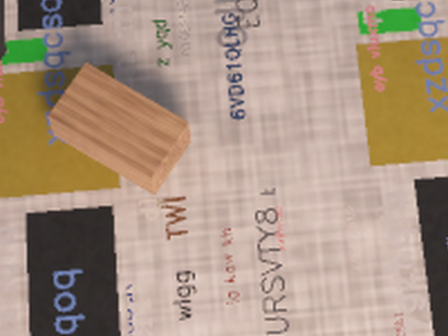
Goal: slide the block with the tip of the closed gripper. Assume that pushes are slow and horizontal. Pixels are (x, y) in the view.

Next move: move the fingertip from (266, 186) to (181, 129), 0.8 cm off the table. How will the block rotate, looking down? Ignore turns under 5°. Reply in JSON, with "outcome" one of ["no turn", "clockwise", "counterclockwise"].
{"outcome": "counterclockwise"}
